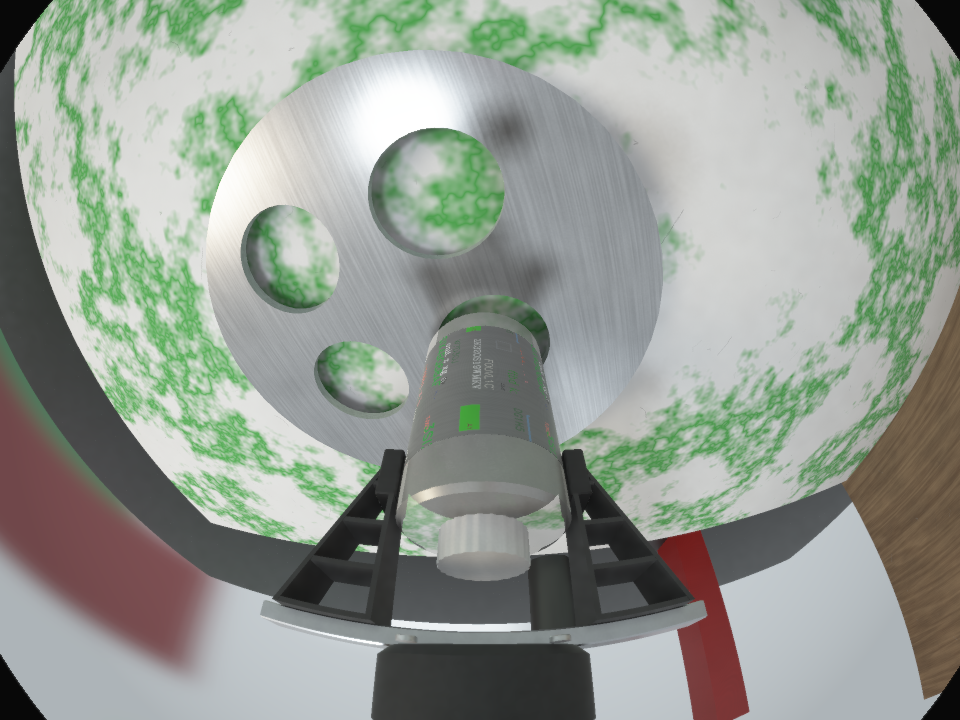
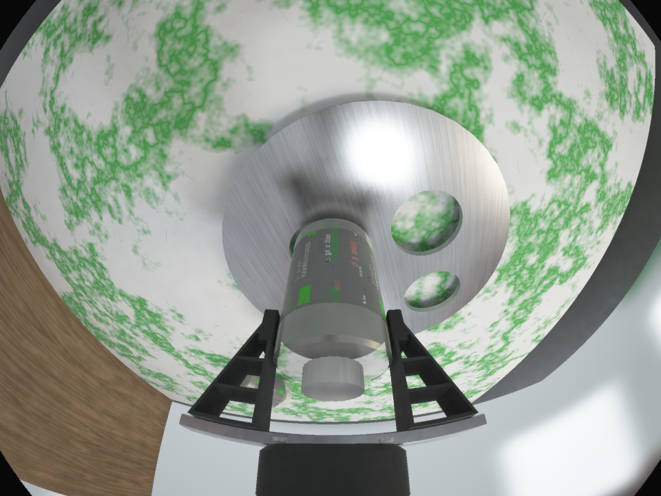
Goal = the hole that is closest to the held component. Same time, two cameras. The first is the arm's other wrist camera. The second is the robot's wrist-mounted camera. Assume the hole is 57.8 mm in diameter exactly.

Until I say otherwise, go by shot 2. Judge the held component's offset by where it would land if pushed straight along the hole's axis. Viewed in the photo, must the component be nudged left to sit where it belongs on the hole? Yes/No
Yes
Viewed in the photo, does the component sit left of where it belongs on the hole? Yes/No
No
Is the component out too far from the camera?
No
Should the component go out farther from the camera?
Yes
